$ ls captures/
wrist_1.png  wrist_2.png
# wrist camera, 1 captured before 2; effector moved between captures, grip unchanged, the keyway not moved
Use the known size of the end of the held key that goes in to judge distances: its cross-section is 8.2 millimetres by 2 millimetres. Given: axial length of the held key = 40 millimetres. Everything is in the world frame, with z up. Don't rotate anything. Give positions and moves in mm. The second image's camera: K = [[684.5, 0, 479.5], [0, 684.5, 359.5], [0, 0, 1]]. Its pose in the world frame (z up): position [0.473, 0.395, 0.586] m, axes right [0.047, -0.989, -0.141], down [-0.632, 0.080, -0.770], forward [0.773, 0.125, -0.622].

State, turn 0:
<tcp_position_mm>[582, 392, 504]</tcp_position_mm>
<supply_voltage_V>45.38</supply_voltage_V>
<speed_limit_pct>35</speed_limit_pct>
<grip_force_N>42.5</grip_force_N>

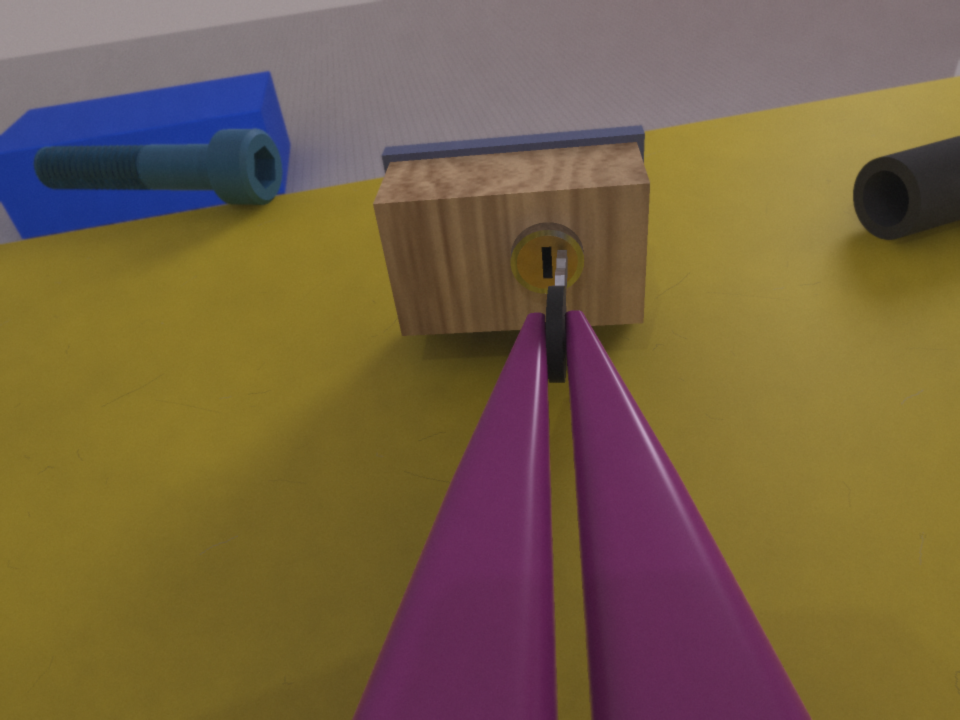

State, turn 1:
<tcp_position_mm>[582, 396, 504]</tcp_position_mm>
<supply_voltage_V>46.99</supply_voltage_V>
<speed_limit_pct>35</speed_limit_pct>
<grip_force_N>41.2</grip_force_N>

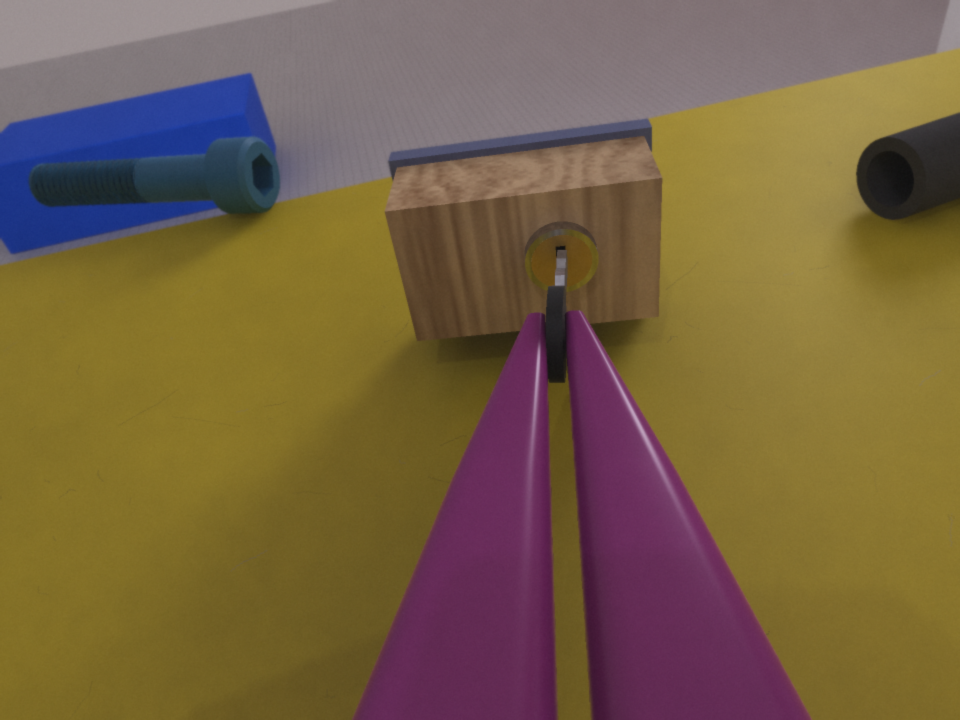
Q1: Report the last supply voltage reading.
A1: 46.99 V
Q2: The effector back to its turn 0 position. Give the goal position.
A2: [582, 392, 504]
